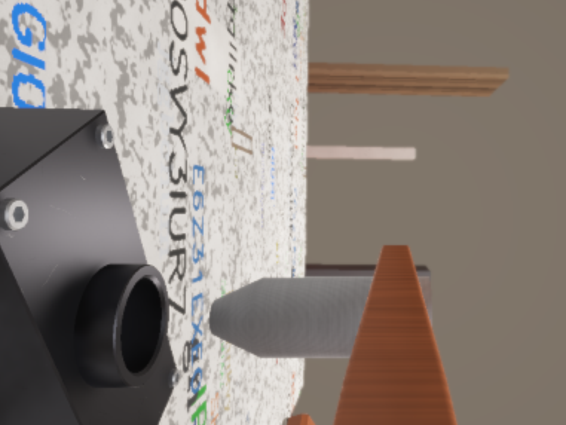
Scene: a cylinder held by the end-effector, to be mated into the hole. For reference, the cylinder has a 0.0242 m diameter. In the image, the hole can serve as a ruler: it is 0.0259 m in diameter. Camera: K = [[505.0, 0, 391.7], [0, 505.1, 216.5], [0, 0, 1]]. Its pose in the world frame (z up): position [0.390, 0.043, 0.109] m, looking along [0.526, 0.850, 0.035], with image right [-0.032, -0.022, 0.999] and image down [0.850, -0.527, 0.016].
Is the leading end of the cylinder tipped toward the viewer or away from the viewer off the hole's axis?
Away
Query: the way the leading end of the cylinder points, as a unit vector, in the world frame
[0.04, 0.03, -1.00]
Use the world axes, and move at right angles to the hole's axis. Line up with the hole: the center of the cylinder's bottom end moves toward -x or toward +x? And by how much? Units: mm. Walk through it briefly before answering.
Move toward the bottom of the picture ≈ 2.3 mm, along [0.72, -0.69, 0.00]
Move away from the viewer ≈ -12.4 mm, along [0.69, 0.72, 0.00]
x: 2.3 × 0.72 + -12.4 × 0.69 = -6.9 mm
Answer: 6.9 mm -x
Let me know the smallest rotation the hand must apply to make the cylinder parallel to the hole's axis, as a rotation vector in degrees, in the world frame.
[-2, 2, 0]
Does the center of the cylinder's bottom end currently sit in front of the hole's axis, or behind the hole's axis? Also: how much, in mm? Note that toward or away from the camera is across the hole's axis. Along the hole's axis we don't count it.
12.4 mm behind
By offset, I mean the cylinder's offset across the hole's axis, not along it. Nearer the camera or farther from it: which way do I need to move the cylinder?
Nearer the camera.
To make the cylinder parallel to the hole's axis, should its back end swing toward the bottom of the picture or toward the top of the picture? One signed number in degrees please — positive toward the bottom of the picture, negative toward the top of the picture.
1
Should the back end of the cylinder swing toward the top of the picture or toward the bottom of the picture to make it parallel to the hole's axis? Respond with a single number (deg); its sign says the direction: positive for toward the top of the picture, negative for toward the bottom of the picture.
-1
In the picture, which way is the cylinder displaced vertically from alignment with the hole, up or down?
Up
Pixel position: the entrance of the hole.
[145, 324]
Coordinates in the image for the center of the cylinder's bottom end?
[215, 317]
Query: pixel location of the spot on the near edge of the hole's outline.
[123, 324]
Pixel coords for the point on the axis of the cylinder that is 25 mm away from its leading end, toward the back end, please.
[297, 316]
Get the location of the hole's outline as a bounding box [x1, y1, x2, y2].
[122, 277, 164, 372]
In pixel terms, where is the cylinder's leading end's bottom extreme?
[214, 335]
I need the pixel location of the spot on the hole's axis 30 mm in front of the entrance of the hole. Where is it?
[254, 325]
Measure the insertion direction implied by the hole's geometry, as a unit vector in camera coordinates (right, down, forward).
[-1.00, -0.02, -0.04]
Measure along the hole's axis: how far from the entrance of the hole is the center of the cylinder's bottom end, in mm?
15.4 mm
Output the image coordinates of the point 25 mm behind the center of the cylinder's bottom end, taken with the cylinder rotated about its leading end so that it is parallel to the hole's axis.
[298, 317]
